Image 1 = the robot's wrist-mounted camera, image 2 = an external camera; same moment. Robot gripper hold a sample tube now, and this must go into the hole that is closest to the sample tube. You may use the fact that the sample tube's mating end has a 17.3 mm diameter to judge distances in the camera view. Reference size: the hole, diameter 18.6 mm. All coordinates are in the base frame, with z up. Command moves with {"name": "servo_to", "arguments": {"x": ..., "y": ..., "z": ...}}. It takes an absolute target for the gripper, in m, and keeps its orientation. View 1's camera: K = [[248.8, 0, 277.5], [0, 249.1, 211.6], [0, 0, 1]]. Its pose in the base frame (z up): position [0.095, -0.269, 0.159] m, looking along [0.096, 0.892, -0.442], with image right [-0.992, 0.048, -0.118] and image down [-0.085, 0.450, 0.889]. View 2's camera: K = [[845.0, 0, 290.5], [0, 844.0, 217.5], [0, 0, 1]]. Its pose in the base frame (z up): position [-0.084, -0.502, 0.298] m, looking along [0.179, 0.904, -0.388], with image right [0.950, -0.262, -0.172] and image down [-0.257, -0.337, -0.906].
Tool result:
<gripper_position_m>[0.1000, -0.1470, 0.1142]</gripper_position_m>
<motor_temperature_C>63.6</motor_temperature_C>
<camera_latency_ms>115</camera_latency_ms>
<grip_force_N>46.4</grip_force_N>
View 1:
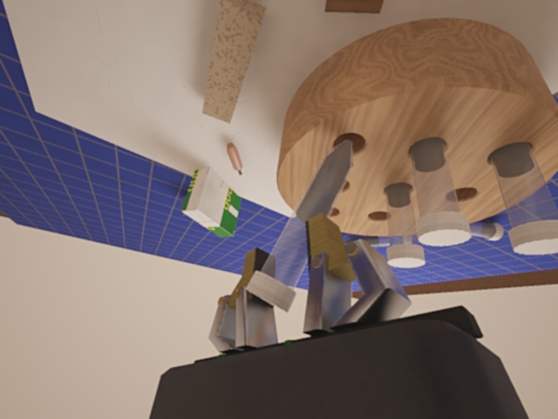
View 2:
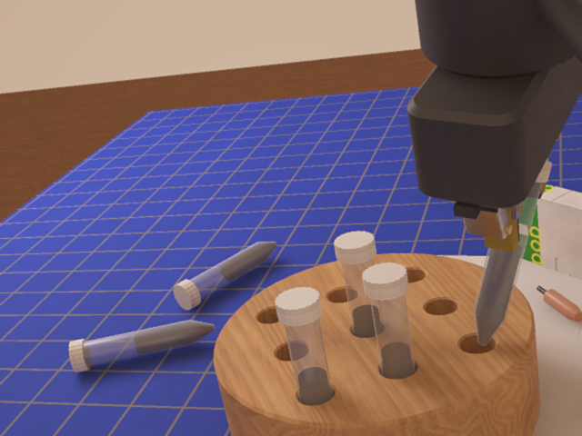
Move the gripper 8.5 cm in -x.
{"name": "servo_to", "arguments": {"x": 0.0150, "y": -0.1470, "z": 0.1142}}
